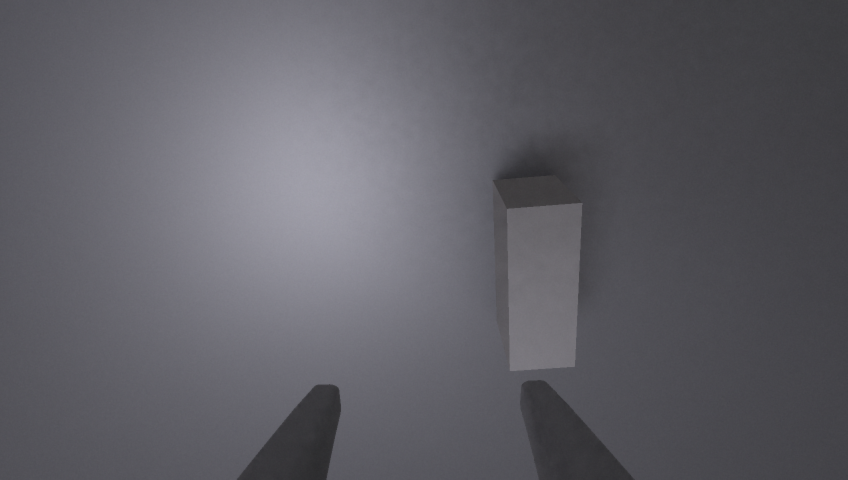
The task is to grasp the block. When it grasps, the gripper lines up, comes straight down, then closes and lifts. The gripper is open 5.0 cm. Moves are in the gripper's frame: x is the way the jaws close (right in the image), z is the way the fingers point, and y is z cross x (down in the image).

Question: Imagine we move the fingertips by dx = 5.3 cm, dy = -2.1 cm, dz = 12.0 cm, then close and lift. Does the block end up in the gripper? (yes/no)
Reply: yes
